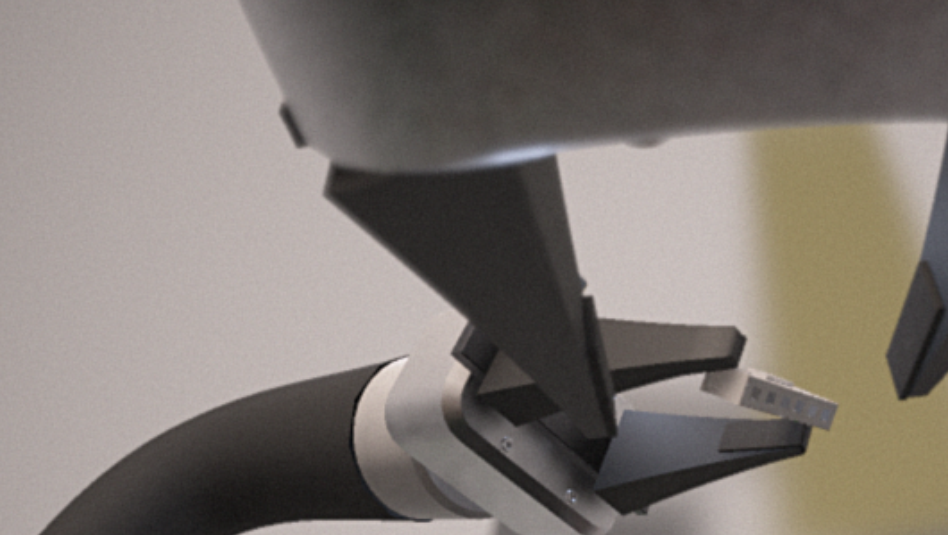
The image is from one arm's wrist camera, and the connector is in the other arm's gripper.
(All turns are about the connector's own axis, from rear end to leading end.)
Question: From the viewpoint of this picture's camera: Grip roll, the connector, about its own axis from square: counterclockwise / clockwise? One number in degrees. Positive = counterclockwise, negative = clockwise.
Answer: 25
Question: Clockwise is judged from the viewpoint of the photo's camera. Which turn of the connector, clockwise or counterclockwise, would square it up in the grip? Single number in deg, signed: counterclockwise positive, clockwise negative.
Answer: -25
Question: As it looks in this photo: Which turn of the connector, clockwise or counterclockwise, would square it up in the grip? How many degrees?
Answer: 25° clockwise
